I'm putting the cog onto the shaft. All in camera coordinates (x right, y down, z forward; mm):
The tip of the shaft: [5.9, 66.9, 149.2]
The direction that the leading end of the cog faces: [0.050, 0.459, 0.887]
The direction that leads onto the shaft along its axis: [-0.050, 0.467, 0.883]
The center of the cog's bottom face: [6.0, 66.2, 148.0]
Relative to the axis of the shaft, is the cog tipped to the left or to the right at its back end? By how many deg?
5.7° left
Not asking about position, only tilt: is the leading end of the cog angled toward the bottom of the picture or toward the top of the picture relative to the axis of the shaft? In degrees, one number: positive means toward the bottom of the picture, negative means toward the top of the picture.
-0.5
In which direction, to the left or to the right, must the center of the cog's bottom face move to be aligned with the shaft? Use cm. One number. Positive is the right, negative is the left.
0.00
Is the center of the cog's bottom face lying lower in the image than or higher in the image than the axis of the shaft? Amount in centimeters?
0.00 cm
